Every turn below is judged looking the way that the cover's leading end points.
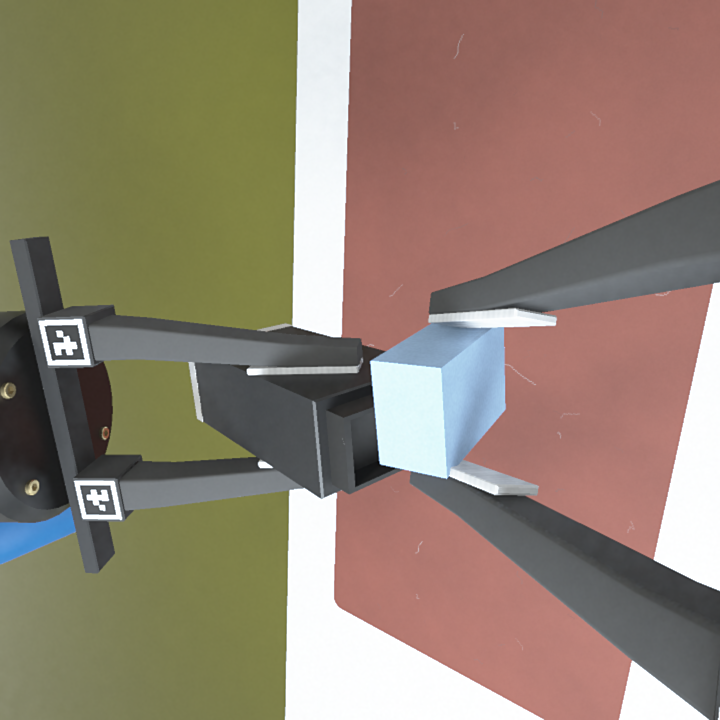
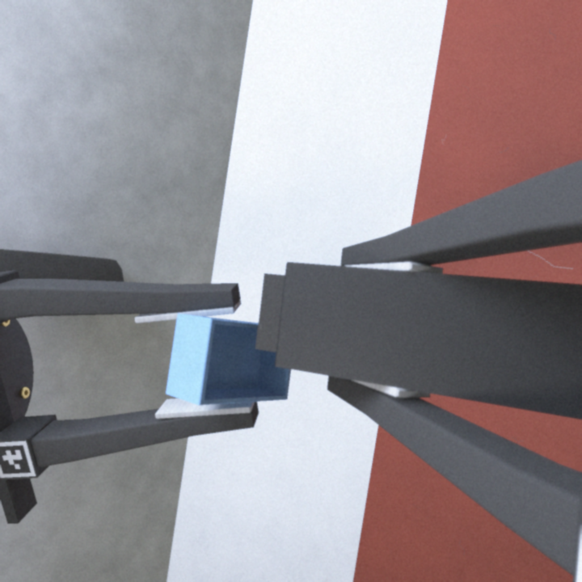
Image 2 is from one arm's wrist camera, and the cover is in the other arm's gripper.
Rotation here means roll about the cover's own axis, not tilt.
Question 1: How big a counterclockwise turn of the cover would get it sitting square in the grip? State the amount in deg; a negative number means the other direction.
-22
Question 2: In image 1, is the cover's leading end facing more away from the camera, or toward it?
away
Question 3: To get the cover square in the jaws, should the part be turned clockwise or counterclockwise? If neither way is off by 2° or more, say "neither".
clockwise
